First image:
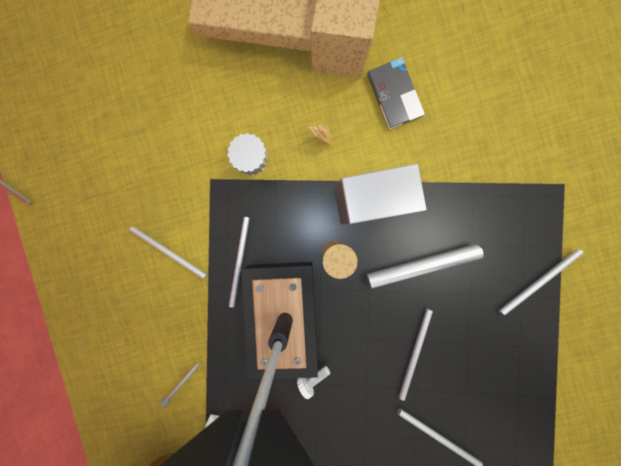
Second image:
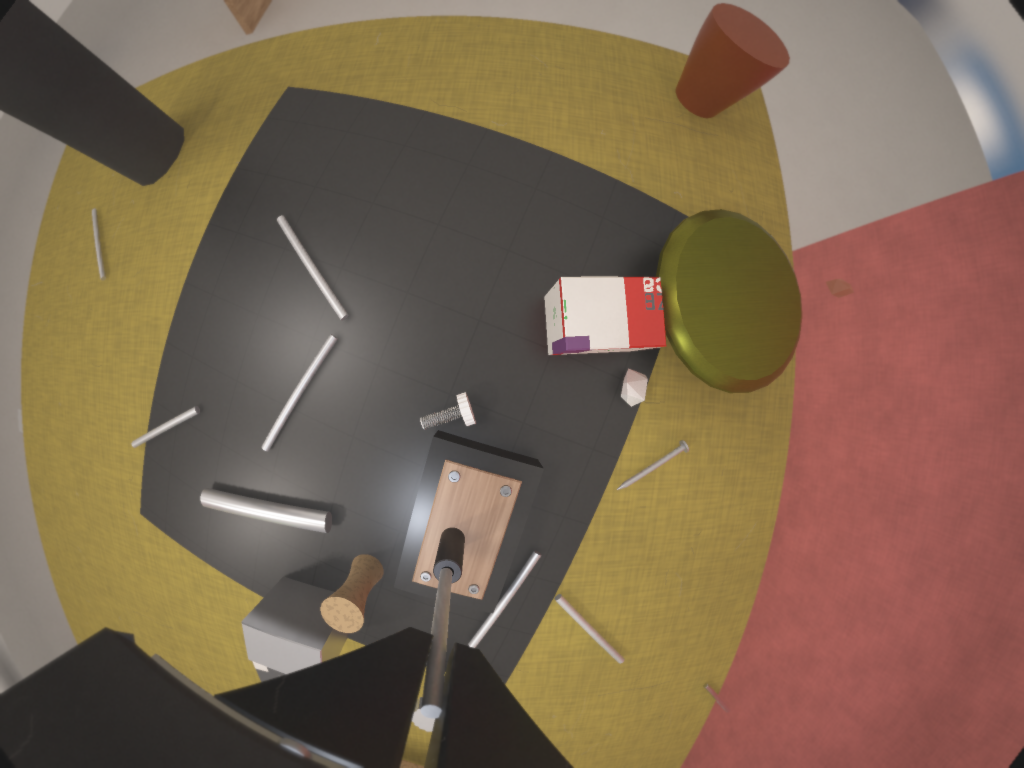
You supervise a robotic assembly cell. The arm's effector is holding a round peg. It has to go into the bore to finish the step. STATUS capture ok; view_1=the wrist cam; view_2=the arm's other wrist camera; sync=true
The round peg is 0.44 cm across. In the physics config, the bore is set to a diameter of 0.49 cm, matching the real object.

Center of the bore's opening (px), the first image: [277, 343]
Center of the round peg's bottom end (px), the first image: [277, 345]
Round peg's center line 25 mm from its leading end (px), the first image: [267, 377]
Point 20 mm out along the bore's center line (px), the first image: [270, 365]
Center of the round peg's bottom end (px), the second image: [446, 573]
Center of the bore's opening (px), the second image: [447, 572]
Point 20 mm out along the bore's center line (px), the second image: [442, 601]
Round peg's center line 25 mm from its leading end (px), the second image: [441, 609]
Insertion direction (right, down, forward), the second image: [-0.08, -0.03, 1.00]
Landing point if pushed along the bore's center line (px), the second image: [446, 571]
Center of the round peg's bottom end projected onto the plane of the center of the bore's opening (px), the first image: [278, 343]
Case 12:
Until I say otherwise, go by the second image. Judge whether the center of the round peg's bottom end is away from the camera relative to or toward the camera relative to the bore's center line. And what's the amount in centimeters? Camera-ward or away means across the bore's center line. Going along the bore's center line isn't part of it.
0.0 cm
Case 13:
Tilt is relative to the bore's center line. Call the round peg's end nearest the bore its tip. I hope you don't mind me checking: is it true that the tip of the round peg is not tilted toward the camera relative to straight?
Yes
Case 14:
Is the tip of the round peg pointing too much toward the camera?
No
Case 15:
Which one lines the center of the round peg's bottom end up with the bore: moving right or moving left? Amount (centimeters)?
0.0 cm
